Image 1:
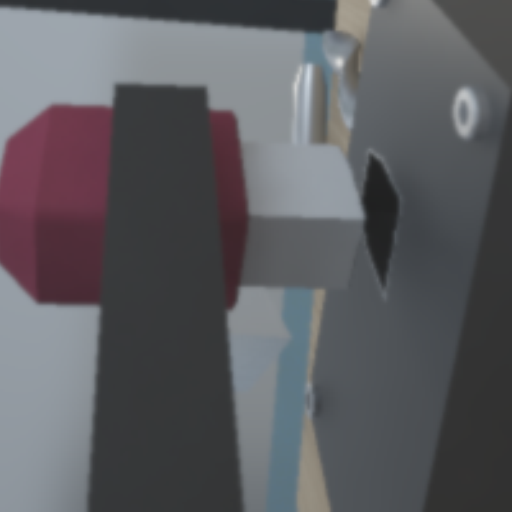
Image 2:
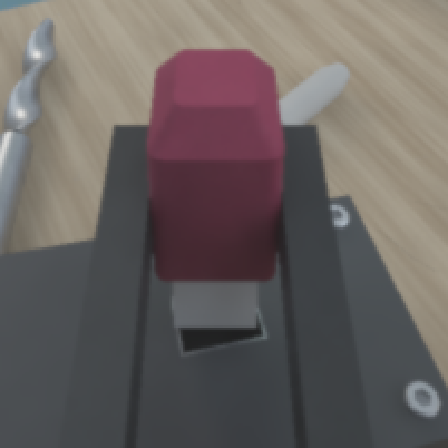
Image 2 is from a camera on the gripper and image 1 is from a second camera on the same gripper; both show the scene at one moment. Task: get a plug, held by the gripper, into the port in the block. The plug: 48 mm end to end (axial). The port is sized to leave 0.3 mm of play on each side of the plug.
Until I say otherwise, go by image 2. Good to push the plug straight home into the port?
No. Roll the plug 13.4 degrees counterclockwise, as seen from its rear end. Then push it straight in.
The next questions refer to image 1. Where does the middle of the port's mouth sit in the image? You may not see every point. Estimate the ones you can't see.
(377, 212)
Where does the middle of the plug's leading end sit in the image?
(345, 210)
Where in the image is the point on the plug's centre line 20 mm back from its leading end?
(202, 205)
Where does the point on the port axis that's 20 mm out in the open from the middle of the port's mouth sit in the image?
(235, 201)
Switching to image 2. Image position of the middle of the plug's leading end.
(215, 286)
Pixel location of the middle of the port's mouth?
(213, 303)
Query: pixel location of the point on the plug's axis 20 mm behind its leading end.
(215, 208)
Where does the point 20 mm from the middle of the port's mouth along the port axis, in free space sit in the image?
(218, 224)
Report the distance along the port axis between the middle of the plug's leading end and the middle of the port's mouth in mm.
5 mm
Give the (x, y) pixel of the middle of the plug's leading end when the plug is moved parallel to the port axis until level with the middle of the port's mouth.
(214, 303)
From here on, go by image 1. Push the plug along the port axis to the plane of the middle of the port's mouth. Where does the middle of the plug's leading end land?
(377, 212)
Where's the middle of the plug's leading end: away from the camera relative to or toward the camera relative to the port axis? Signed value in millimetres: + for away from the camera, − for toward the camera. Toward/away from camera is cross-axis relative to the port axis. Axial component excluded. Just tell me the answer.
0
